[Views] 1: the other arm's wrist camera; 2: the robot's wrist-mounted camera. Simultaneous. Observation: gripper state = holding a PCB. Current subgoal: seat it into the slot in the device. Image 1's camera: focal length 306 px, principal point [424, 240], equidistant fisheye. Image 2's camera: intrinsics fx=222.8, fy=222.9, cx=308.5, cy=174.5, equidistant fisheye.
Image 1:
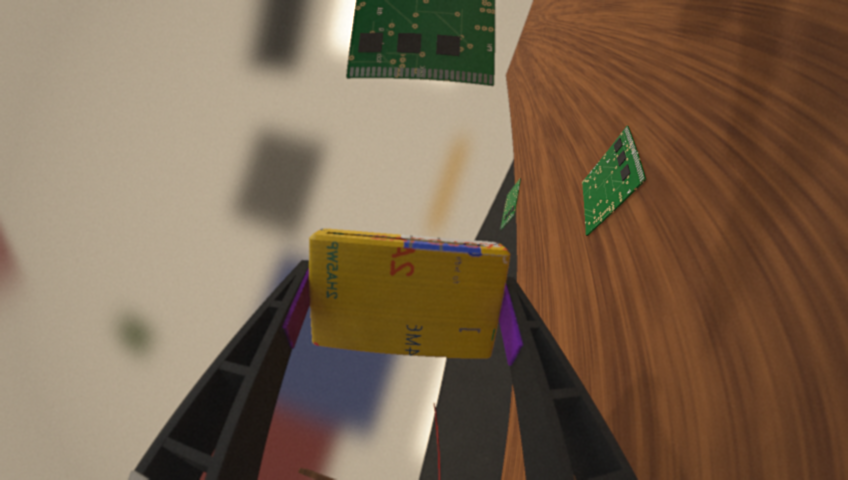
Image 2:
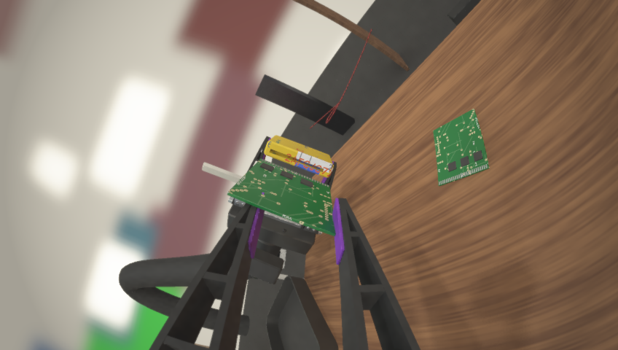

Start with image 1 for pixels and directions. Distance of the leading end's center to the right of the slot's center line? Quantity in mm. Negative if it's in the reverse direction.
0.0

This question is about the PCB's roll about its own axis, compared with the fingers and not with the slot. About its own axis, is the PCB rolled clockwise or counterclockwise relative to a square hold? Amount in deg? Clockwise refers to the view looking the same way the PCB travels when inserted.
17.3° clockwise

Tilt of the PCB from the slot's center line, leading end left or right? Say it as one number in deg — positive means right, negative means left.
1.8

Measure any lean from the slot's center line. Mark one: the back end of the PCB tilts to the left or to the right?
left

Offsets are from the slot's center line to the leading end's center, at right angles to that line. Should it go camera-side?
Yes.

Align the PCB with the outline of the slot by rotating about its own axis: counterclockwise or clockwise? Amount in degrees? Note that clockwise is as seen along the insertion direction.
0.9° counterclockwise

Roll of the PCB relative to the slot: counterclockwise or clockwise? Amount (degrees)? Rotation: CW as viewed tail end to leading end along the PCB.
0.9° clockwise

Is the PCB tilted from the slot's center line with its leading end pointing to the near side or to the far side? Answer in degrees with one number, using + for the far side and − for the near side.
0.5
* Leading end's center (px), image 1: [420, 79]
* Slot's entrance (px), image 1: [405, 239]
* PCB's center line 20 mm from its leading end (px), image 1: [423, 31]
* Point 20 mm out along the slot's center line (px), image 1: [410, 180]
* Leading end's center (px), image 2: [295, 173]
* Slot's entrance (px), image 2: [296, 160]
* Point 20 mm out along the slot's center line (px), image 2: [295, 166]
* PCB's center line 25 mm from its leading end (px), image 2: [291, 185]
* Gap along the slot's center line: 57.0 mm
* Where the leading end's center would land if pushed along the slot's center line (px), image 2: [298, 155]
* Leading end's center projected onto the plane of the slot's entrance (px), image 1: [405, 235]
